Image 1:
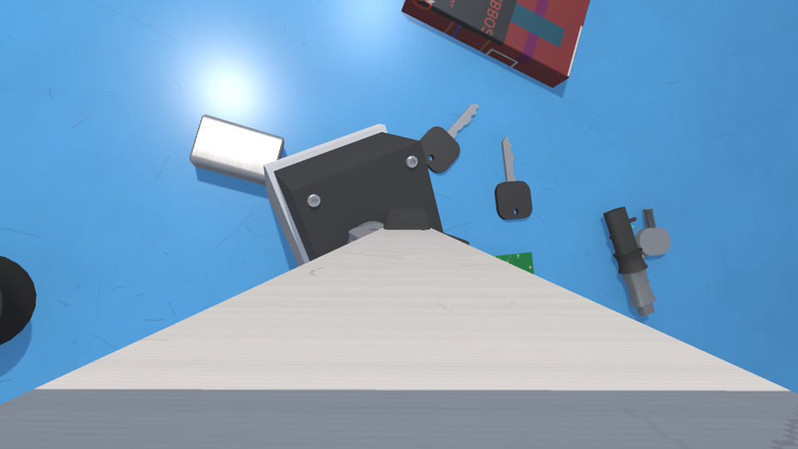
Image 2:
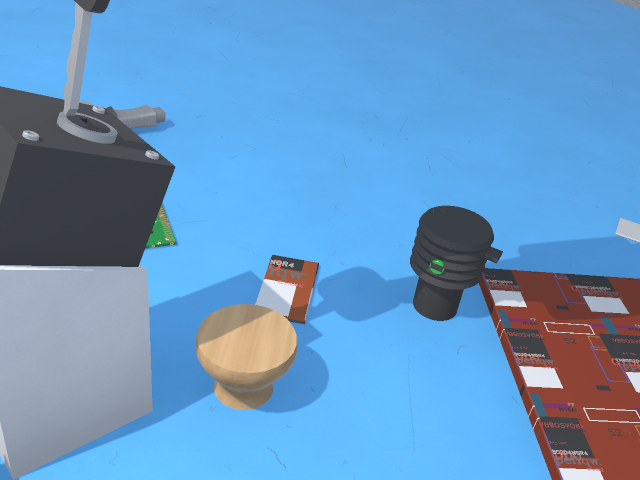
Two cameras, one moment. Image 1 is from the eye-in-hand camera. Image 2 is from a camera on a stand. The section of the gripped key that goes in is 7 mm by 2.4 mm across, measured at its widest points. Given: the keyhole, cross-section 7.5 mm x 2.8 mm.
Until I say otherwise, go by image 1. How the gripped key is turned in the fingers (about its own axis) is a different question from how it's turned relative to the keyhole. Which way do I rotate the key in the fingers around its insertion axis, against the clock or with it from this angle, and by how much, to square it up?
With the clock, 10°

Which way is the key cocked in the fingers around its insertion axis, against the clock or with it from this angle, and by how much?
Against the clock, 10°

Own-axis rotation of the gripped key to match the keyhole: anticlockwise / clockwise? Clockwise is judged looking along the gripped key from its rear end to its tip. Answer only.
anticlockwise

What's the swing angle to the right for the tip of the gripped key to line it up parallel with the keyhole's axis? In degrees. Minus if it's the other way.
-4

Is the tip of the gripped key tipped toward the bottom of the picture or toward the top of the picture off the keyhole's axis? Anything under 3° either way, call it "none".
down

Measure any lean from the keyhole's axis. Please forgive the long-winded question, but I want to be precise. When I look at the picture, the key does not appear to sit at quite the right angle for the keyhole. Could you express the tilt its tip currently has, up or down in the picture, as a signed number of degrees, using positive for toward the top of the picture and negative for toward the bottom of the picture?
-9°

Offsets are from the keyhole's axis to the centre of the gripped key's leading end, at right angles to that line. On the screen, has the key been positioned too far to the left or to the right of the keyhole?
It has been positioned too far to the left.

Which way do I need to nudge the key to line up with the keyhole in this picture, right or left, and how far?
Right, 6.6 mm

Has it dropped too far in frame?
No
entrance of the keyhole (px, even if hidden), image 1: [373, 247]
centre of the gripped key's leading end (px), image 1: [357, 230]
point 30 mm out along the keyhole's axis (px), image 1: [411, 281]
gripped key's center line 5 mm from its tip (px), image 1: [361, 233]
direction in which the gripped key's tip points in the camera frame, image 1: [-0.35, -0.13, 0.93]
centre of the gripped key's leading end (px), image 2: [68, 114]
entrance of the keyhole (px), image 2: [88, 123]
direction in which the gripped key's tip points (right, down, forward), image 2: [-0.29, 0.85, 0.43]
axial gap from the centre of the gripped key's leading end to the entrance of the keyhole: 3.0 mm
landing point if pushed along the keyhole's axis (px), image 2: [65, 123]
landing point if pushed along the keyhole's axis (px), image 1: [354, 228]

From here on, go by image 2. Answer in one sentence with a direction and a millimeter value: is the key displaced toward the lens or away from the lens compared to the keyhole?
It is displaced 8.3 mm toward the lens.

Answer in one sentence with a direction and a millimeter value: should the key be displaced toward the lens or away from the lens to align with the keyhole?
It should be displaced 8.3 mm away from the lens.

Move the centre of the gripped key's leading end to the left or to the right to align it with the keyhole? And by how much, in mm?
6.0 mm right

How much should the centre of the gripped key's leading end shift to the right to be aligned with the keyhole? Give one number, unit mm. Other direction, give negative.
6.0

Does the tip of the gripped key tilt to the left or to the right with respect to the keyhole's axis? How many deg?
8° right

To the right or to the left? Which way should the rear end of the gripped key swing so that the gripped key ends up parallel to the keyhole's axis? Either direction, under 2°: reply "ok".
right
